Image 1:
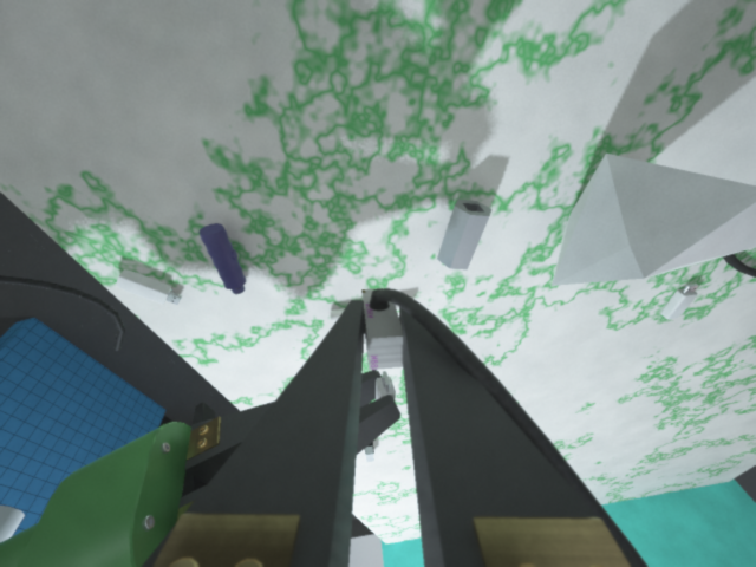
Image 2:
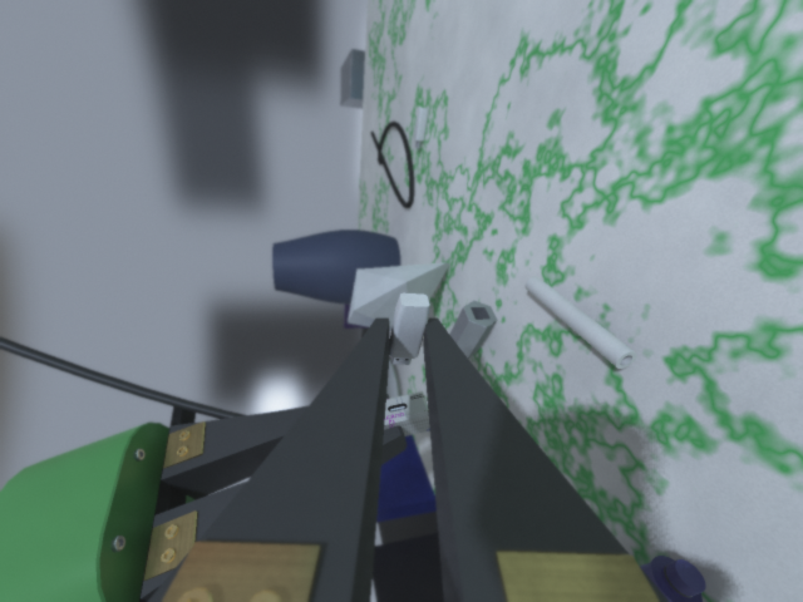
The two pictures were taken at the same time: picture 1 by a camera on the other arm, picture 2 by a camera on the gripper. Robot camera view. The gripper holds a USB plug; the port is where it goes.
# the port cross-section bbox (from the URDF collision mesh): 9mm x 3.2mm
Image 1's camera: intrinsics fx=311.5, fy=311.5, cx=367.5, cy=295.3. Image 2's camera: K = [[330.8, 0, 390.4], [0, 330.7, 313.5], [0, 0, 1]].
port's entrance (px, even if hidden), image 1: x=379, y=336
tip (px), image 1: x=386, y=377
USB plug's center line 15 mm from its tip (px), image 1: x=385, y=394
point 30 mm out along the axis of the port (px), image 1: x=379, y=386
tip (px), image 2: x=400, y=362
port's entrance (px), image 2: x=397, y=407
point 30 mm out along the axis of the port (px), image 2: x=395, y=366
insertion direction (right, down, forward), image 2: [0.04, 0.74, 0.68]
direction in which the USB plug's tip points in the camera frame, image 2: [-0.13, 0.75, 0.65]
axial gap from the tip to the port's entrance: 27 mm
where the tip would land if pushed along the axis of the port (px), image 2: x=401, y=400
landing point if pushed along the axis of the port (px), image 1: x=386, y=332

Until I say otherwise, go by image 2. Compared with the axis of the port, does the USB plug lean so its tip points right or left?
left

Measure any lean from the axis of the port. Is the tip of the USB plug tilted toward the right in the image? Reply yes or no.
no

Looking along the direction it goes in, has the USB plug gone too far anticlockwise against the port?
No

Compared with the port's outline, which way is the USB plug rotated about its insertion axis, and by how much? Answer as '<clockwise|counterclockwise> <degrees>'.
clockwise 9

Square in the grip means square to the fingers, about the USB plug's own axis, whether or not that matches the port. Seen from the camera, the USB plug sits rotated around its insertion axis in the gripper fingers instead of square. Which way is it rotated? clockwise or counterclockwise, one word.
counterclockwise

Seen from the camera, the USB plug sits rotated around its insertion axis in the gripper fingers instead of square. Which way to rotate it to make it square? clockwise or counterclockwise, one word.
clockwise

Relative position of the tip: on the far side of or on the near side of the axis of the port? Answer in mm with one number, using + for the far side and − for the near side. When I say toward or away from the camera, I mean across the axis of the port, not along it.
4

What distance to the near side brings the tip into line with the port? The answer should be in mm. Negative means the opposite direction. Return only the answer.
4

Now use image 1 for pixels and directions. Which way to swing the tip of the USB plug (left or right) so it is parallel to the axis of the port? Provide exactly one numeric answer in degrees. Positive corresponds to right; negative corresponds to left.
-2

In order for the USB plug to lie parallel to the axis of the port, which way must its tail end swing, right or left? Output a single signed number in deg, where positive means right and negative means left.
2

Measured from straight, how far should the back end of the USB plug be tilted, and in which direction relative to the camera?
10°, toward the camera

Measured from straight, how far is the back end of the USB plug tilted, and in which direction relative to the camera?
10°, away from the camera
